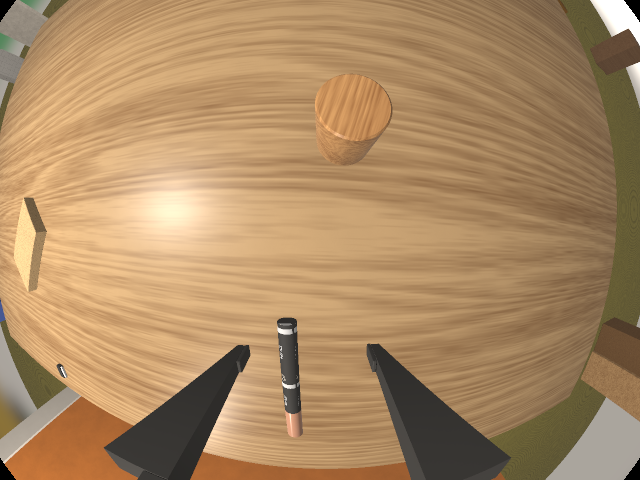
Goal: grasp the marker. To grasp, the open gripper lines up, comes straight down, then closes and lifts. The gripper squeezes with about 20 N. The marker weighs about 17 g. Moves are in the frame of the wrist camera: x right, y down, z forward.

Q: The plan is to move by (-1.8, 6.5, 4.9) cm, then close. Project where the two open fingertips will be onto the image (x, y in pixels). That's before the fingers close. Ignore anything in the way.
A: (251, 386) and (332, 388)

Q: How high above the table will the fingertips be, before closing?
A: 0.8 cm

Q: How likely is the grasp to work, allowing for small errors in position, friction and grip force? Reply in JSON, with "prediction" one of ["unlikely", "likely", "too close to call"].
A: {"prediction": "too close to call"}
